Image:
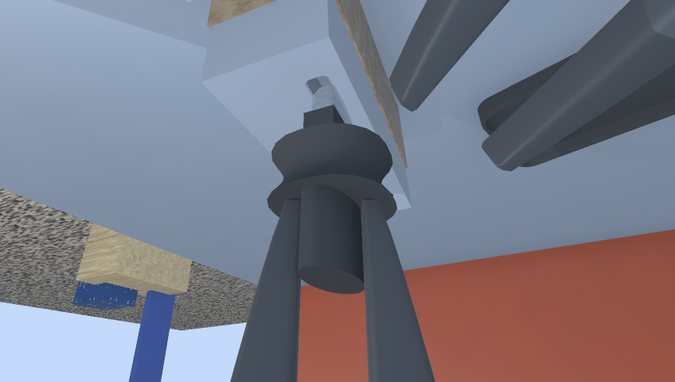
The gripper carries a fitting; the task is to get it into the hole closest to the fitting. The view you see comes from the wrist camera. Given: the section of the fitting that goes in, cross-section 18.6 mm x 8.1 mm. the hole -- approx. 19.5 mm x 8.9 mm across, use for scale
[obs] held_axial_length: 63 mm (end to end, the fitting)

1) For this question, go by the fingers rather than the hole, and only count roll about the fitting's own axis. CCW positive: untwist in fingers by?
-22.3°
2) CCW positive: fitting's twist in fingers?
+22.3°
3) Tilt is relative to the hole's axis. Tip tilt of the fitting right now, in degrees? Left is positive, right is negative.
-1.7°
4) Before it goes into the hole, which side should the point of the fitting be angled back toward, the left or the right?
It should be angled back toward the left.
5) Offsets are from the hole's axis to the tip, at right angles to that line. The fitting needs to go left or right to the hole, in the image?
Left
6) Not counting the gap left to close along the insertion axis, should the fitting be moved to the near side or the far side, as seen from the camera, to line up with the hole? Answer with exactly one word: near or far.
far
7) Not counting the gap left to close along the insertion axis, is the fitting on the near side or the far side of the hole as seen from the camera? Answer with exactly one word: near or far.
near
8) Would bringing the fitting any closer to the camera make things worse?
Yes
